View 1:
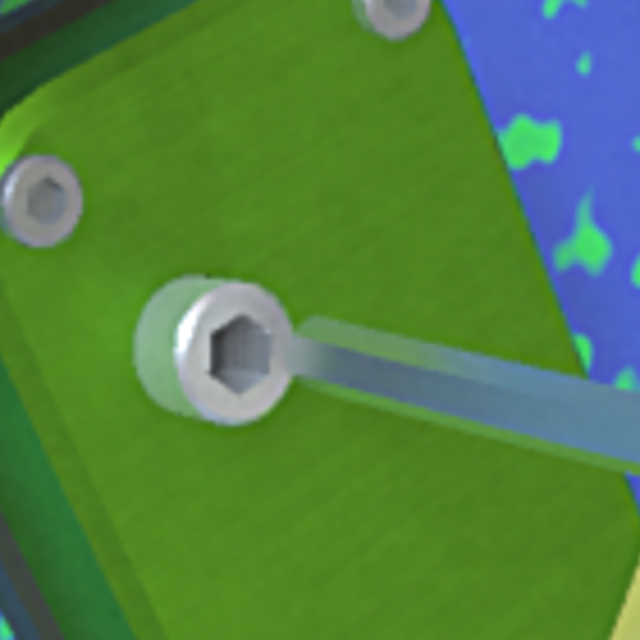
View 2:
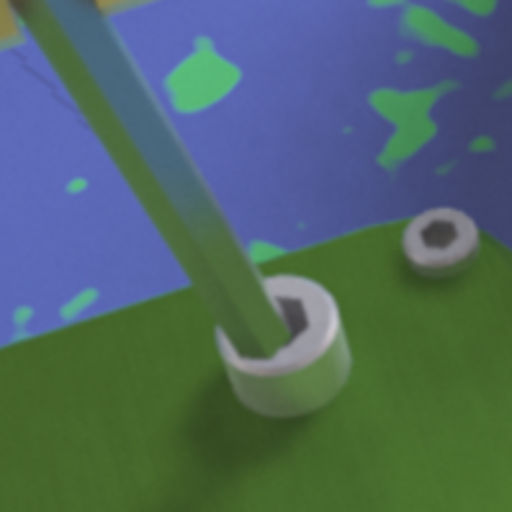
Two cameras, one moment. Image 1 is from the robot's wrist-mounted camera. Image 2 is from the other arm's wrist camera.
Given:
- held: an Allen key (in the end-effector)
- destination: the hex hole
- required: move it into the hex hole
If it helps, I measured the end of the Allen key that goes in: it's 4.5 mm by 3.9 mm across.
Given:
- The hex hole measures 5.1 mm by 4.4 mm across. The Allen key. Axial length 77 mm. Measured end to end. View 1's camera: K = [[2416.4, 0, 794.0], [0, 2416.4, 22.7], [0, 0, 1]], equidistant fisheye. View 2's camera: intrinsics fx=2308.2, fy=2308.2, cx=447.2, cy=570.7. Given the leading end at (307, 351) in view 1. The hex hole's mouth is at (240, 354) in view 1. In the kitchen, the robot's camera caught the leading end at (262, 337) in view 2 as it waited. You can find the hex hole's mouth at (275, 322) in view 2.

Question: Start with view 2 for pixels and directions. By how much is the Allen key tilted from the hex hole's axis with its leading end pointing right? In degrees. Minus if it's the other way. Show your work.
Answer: Leading end at (262, 337)
30 mm back along its center line: (99, 72)
If it were straight, that would be at (155, 20)
The difference has a component of 69.4 px left
At about 17.58 px/mm, that's 69.4 / 17.58 = 3.9 mm
Its back end leans asin(3.9 / 30) = 7° that way, so its leading end points right
So: 7
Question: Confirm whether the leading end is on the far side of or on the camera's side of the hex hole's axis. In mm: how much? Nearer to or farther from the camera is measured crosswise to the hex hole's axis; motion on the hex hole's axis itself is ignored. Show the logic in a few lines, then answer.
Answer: View 2: leading end at (262, 337), hex hole at (275, 322)
View 1: leading end at (307, 351), hex hole at (240, 354)
Let g be the gap along the axis, d the offset away from view 2's camera, and s the offset to the right in view 2
s ≈ -1.2 mm
In view 2 it looks -0.7 mm out along the axis: 0.64 g + 0.77 d = -0.7
In view 1 it looks 3.9 mm out along the axis: 0.55 g - 0.66 d - 0.52 s = 3.9
Solving: g = 2.4 mm, d = -2.9 mm
So: 2.9 mm to the camera's side
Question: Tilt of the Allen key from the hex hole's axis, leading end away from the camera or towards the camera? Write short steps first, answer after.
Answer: If it were straight, the Allen key would be seen about 39° from end-on
It's seen about 36° from end-on
Its back end leans 39 - 36 = 3° towards the camera, so its leading end points away from the camera
So: Away
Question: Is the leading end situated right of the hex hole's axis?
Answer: No
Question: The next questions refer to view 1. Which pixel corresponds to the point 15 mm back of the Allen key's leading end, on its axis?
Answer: (483, 395)
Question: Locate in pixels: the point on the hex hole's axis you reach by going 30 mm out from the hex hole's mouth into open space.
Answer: (560, 409)
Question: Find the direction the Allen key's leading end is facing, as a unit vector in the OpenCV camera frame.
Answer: [-0.79, -0.08, 0.60]
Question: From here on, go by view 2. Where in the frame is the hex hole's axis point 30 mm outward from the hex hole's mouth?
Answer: (173, 11)
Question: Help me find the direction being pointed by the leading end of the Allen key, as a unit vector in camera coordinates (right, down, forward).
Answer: [0.24, 0.41, 0.88]
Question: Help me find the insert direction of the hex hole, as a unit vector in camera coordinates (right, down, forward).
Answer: [0.14, 0.52, 0.84]
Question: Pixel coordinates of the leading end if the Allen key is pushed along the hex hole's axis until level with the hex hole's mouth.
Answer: (270, 359)
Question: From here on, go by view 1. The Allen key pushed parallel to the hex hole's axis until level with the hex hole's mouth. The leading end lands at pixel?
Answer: (284, 347)
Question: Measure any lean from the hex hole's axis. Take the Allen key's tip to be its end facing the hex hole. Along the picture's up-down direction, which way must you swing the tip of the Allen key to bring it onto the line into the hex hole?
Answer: Downward
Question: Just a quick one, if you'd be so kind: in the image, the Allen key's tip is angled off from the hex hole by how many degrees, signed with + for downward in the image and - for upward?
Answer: -3°
